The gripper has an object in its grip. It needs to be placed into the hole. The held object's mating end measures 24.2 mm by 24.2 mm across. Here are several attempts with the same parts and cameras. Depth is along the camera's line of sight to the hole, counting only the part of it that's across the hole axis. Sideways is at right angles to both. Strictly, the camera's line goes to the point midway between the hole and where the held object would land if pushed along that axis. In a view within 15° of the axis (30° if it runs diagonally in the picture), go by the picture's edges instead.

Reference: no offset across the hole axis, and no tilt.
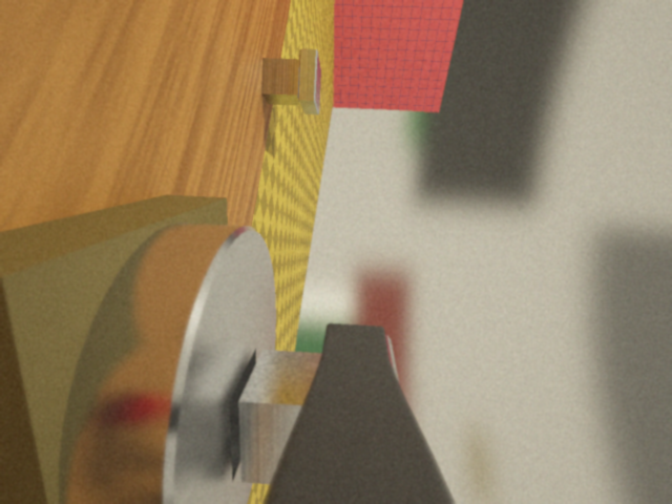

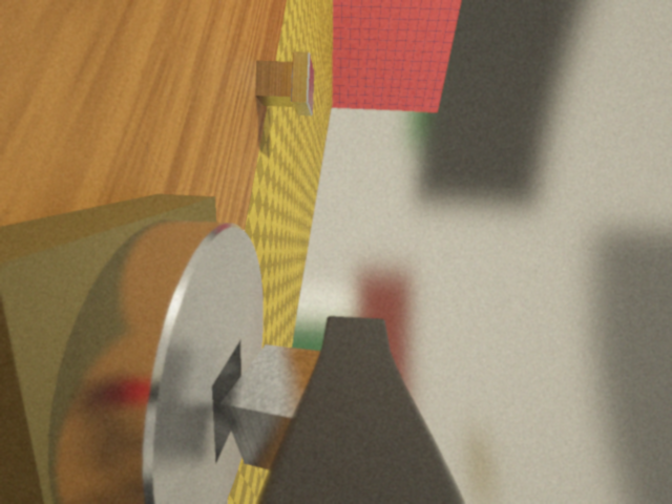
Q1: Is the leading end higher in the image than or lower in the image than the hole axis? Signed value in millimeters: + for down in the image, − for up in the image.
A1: 1
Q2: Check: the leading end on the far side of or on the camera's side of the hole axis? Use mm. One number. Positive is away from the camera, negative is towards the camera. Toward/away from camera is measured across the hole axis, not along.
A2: 5
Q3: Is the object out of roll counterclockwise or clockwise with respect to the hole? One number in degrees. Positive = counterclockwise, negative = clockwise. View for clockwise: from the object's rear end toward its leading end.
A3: 12
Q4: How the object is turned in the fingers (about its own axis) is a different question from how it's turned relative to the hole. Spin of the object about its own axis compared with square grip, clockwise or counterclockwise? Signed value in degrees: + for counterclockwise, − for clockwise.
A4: 13
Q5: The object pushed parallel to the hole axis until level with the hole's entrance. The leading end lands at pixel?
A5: (233, 400)

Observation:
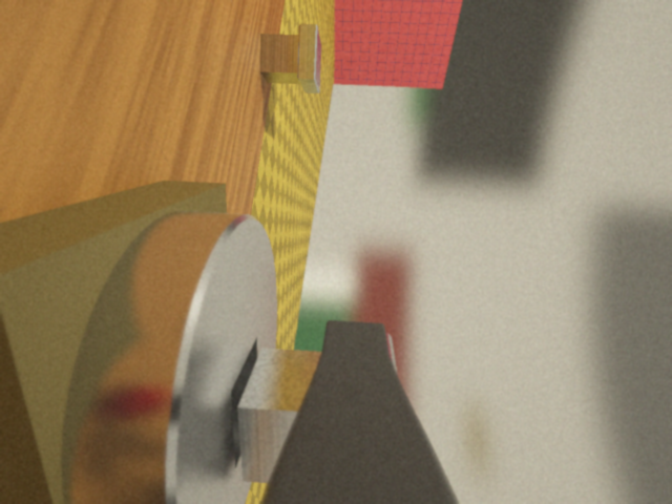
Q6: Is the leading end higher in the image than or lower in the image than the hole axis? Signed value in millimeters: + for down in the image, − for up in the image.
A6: 3
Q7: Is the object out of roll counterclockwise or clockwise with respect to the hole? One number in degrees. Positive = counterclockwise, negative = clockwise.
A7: 2
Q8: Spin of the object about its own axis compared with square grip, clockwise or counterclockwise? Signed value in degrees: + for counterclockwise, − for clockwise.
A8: 5
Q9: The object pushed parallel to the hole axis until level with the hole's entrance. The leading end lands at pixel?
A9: (245, 409)

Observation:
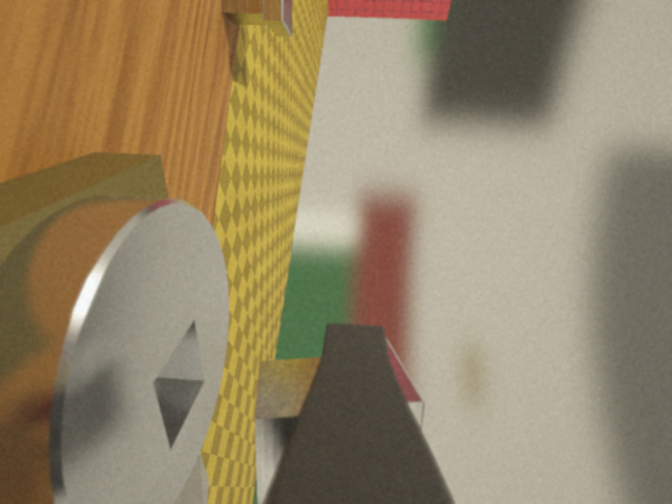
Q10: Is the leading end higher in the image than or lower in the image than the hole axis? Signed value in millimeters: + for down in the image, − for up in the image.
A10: 10
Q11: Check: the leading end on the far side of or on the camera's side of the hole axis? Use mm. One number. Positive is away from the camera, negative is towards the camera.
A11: -2
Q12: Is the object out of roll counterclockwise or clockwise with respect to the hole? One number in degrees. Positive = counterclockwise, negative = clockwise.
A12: -12
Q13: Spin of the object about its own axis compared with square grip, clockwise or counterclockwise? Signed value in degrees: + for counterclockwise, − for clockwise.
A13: 0
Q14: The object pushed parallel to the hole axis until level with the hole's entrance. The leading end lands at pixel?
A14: (171, 420)

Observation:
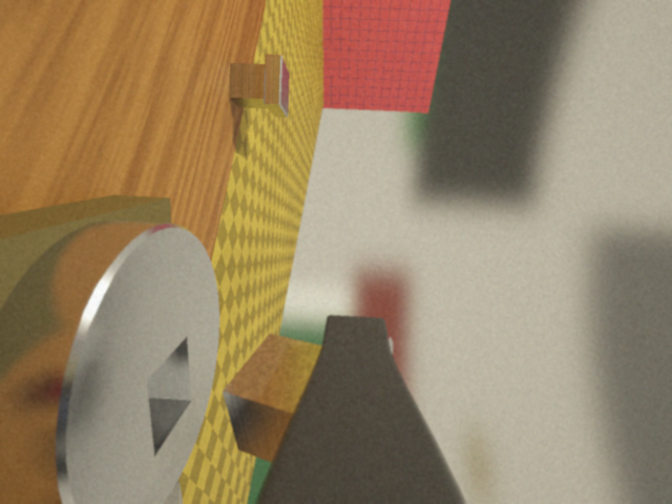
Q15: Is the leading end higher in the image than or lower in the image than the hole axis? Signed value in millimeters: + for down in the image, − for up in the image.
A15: -2
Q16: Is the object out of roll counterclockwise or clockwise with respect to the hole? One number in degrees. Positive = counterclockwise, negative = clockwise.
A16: 13
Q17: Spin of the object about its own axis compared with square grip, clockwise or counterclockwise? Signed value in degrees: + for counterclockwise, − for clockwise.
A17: 13
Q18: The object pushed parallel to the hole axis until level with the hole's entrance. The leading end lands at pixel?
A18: (172, 384)

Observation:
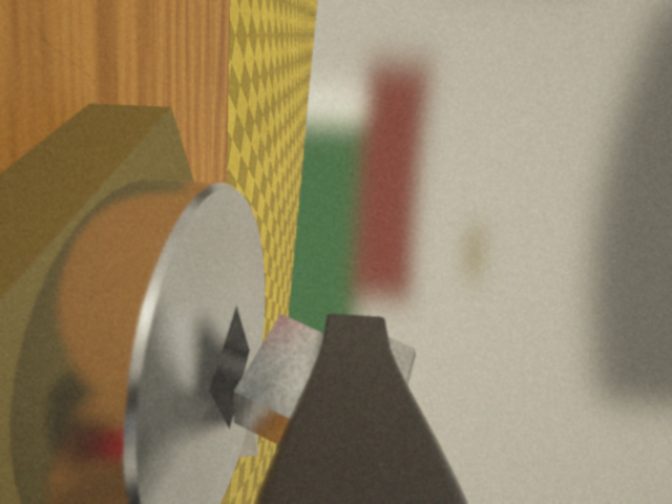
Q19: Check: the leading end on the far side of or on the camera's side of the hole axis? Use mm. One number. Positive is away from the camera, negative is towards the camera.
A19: 3
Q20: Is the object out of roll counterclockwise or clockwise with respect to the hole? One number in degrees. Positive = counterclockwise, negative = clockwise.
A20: 1
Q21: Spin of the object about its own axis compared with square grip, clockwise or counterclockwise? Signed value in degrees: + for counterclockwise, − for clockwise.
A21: 29
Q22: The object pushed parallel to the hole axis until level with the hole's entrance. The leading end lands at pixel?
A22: (235, 367)

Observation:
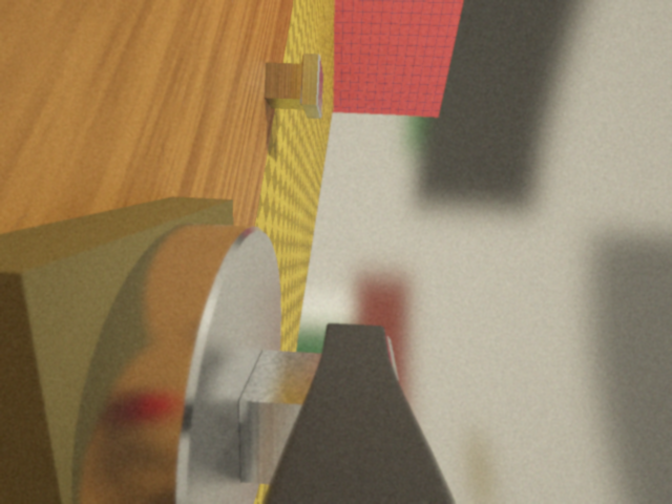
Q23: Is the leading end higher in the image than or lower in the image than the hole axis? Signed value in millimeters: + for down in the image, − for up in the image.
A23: 0
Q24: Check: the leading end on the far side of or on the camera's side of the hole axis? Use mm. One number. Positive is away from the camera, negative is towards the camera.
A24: 0
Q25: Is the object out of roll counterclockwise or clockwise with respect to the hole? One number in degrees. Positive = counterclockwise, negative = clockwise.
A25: 0
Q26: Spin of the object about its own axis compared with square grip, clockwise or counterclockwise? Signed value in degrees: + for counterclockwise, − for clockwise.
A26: -1
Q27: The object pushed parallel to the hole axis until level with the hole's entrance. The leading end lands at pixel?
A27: (252, 410)

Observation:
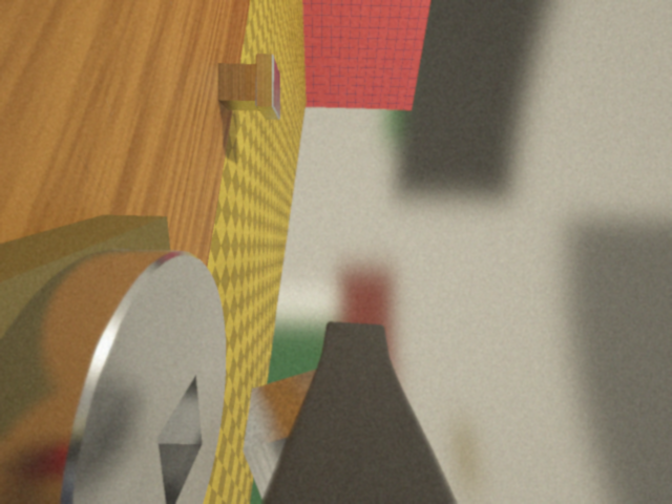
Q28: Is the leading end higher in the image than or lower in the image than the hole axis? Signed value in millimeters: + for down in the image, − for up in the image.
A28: 2
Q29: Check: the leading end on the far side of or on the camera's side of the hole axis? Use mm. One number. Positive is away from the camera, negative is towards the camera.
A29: 3
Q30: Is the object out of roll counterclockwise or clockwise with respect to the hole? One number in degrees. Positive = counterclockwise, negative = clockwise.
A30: 0
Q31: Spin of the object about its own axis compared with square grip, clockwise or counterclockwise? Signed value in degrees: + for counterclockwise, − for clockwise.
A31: -1
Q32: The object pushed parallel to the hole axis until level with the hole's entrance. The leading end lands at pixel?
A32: (185, 450)
